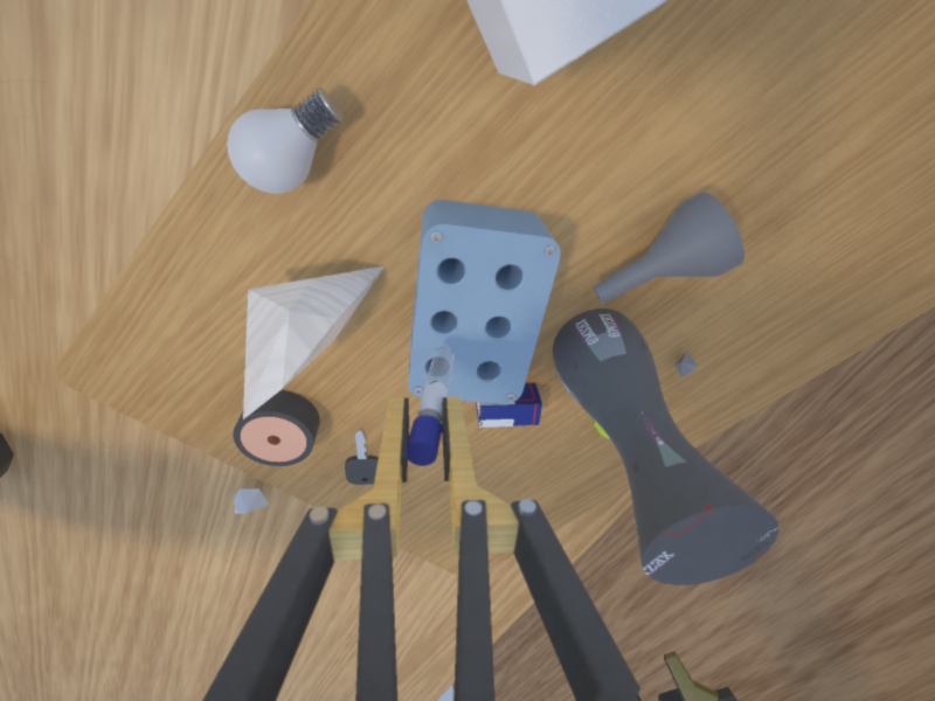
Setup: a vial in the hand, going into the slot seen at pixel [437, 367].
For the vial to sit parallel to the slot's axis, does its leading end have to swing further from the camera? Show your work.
Leading end at (446, 346)
50 mm back along its center line: (430, 412)
If it were straight, that would be at (451, 418)
The difference has a component of 6.2 px nearer to the camera
At about 1.97 px/mm, that's 6.2 / 1.97 = 3.1 mm
Its back end leans asin(3.1 / 50) = 4° that way, so its leading end points further from the camera
Answer: No
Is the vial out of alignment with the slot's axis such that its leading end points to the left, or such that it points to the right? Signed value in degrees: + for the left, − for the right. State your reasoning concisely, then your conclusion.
Leading end at (446, 346)
50 mm back along its center line: (430, 412)
If it were straight, that would be at (451, 418)
The difference has a component of 20.1 px to the left
At about 2.65 px/mm, that's 20.1 / 2.65 = 7.6 mm
Its back end leans asin(7.6 / 50) = 9° that way, so its leading end points to the right
Answer: -9
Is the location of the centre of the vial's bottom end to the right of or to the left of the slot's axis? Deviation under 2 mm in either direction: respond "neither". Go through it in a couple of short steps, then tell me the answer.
Leading end at (446, 346), slot at (437, 367)
Gap along the axis ≈ 3.2 mm
Pushed straight in, it lands at (445, 342)
Its miss has a component of 9.3 px to the right
Scale that way ≈ 2.06 px/mm
Offset = 9.3 / 2.06 = 4.5 mm
Answer: Right
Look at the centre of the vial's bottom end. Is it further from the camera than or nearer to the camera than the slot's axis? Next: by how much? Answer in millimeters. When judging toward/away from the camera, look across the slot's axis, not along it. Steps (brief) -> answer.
Leading end at (446, 346), slot at (437, 367)
Gap along the axis ≈ 3.2 mm
Pushed straight in, it lands at (445, 342)
Its miss has a component of 24.6 px nearer to the camera
Scale that way ≈ 1.69 px/mm
Offset = 24.6 / 1.69 = 14.6 mm
Answer: 14.6 mm nearer
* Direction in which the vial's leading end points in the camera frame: [0.07, -0.51, 0.86]
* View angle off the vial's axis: 31 deg
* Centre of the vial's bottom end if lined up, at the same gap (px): (438, 371)
